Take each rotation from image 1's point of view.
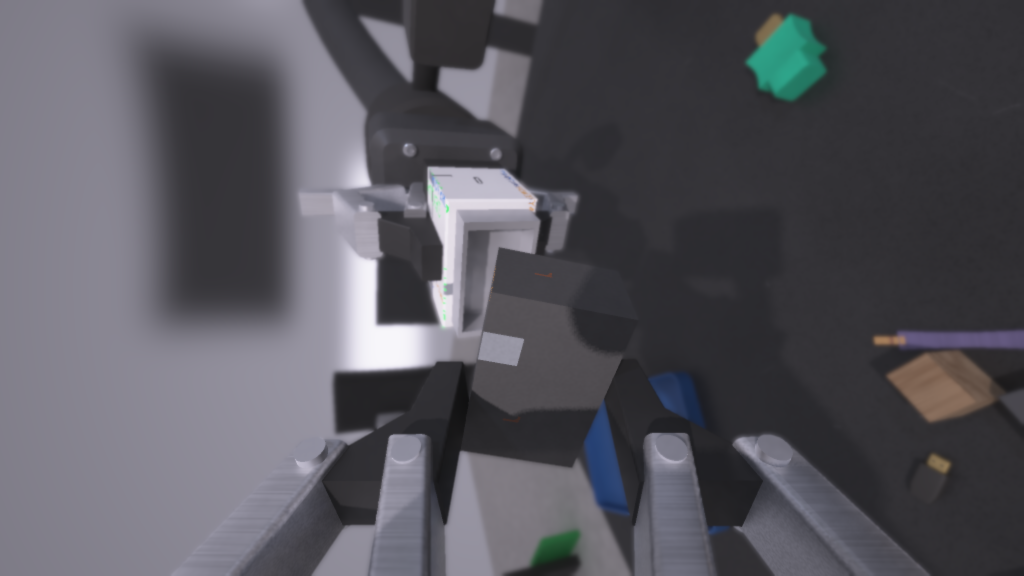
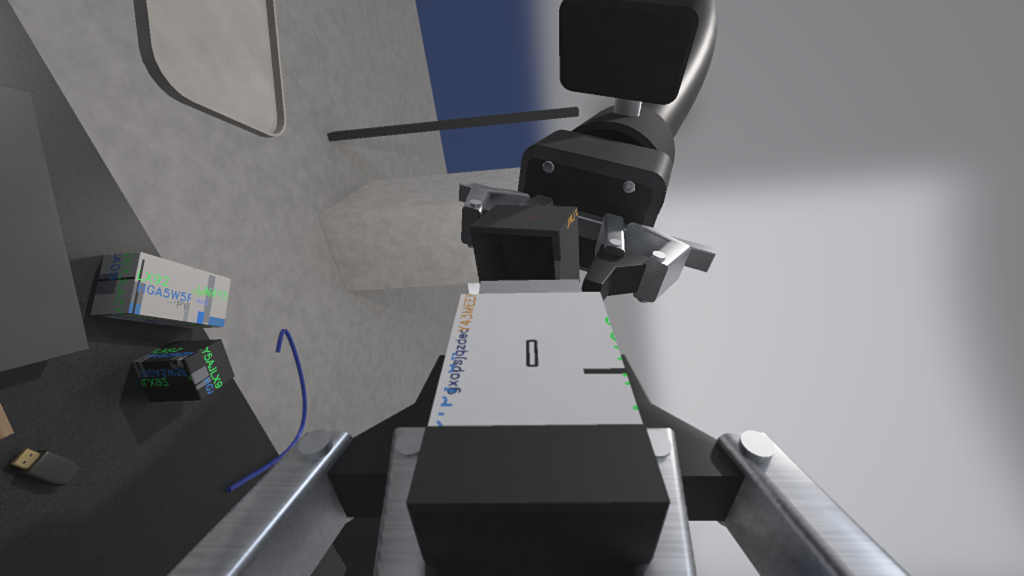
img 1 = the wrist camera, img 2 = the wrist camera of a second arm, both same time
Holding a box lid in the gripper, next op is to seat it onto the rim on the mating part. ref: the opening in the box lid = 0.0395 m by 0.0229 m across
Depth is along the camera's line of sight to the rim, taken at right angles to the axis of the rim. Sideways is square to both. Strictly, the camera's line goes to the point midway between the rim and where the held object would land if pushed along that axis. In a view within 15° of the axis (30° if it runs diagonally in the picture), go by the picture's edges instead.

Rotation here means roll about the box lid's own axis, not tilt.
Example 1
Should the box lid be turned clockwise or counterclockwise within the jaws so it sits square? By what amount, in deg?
Counterclockwise, 14 degrees
